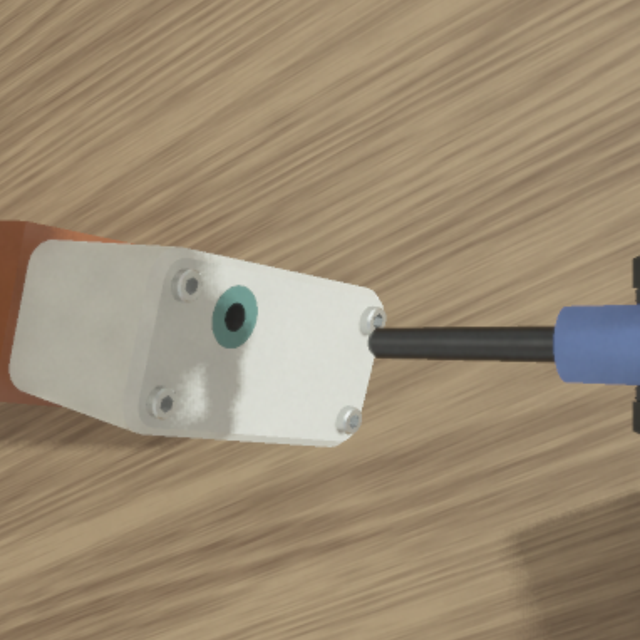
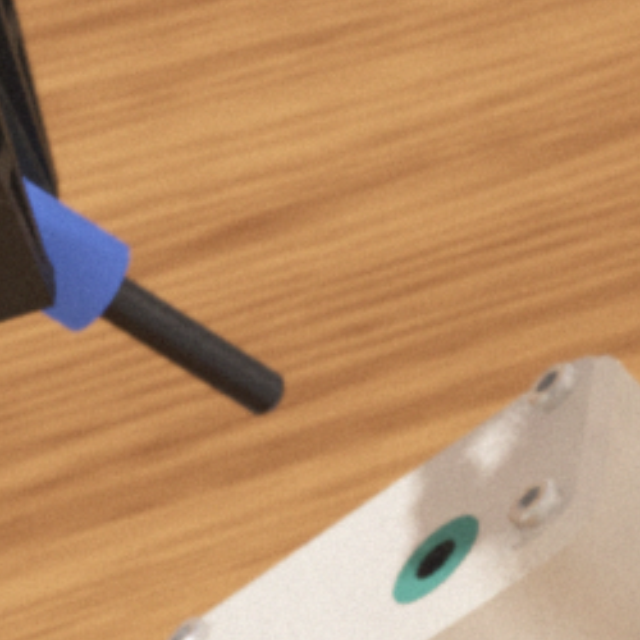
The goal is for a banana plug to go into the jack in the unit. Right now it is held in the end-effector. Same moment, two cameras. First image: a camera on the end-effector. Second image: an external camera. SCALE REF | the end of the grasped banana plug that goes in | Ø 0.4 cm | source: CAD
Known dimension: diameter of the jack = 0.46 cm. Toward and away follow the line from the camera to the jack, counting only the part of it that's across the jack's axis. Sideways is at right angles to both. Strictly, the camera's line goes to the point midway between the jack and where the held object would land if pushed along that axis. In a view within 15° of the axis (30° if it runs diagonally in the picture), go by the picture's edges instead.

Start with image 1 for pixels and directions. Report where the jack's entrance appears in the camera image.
(235, 317)
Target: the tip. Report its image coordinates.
(373, 343)
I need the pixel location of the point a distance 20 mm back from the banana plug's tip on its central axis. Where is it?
(593, 344)
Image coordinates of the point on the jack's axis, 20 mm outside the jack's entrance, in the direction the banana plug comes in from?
(373, 338)
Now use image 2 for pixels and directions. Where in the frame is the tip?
(274, 398)
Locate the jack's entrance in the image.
(435, 559)
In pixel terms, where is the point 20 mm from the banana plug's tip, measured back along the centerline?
(78, 274)
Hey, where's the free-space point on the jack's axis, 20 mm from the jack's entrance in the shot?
(273, 403)
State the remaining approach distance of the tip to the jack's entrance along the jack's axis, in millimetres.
20.0 mm
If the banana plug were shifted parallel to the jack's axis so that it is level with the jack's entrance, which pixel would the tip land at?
(436, 555)
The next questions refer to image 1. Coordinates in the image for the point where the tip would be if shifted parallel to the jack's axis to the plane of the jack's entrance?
(233, 321)
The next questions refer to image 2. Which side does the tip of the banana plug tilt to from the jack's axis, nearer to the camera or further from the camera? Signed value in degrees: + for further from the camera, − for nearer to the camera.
5
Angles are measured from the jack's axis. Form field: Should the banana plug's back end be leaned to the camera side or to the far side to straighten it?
The back end should be leaned 5° to the far side.
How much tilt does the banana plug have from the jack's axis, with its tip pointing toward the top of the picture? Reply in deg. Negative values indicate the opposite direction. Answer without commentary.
11
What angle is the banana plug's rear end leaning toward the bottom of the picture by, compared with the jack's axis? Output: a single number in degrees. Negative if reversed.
11
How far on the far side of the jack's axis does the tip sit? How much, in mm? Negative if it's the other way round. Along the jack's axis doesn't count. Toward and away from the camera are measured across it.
0.5
